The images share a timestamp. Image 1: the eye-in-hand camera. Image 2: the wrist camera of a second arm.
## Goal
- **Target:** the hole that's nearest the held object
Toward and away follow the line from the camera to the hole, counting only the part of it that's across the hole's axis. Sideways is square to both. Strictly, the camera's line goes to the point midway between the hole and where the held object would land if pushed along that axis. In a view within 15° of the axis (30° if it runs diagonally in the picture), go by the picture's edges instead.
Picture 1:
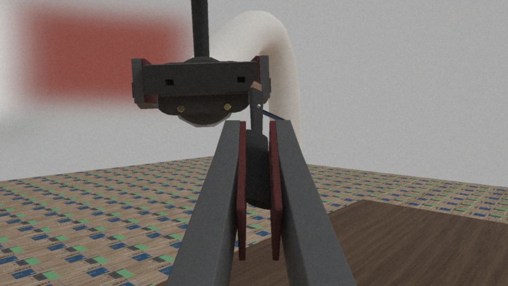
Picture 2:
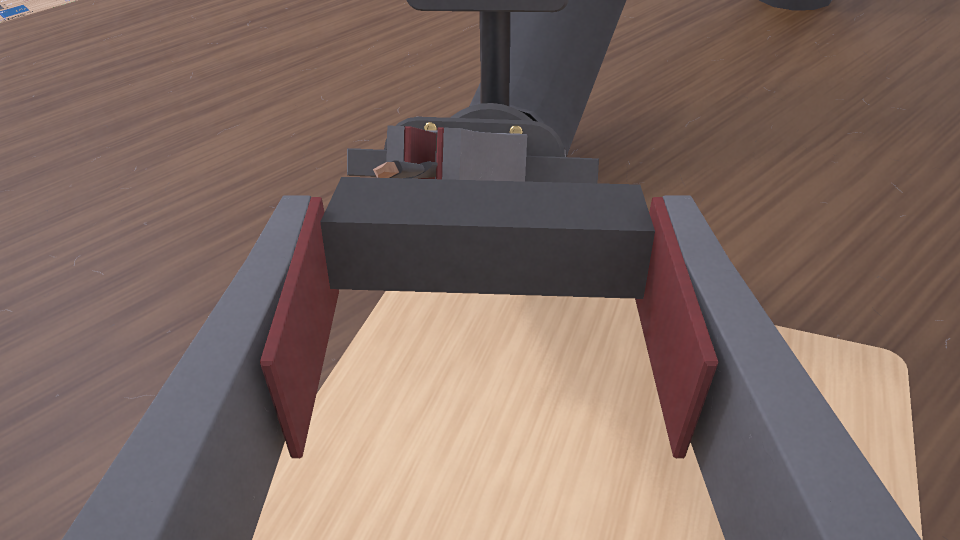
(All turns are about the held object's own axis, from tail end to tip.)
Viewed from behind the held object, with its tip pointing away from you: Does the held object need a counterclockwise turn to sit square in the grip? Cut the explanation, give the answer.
Yes
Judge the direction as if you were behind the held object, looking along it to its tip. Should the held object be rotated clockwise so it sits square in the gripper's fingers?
No
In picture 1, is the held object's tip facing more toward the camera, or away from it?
Away
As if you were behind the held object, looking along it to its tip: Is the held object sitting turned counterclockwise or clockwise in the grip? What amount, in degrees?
Clockwise, 29 deg
